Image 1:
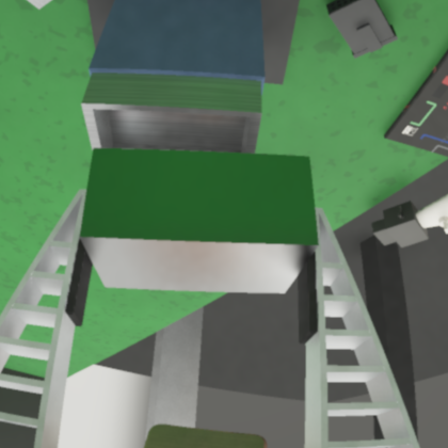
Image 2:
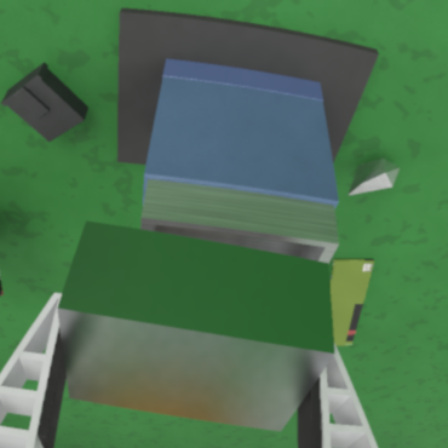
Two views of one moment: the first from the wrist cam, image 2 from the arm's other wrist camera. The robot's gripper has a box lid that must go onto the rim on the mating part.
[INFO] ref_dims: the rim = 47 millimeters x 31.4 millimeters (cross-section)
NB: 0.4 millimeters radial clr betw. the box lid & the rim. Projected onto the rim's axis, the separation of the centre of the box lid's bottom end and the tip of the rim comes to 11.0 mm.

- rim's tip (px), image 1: (171, 146)
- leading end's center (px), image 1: (199, 188)
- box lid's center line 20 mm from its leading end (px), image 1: (197, 256)
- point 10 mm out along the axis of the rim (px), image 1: (167, 175)
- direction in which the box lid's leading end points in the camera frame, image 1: [0.02, -0.90, 0.44]
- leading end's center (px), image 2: (196, 293)
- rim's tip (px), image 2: (231, 268)
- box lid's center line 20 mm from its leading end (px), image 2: (187, 365)
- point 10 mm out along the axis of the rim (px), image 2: (230, 301)
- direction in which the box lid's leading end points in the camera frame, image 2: [0.10, -0.81, 0.58]
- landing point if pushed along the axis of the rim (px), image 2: (199, 256)
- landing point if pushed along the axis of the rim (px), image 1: (201, 156)
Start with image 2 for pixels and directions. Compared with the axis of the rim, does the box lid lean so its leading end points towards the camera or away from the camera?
away
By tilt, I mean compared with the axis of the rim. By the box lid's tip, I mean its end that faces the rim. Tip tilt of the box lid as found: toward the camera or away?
As found, the tip is tilted 6.4° away from the camera.
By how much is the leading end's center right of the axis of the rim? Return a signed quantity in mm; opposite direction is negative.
-8.2
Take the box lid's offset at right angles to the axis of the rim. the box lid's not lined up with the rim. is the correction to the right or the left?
to the right
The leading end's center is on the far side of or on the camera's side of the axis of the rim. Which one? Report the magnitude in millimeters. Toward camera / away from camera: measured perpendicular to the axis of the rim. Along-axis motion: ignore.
camera's side, 4.6 mm
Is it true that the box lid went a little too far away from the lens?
No
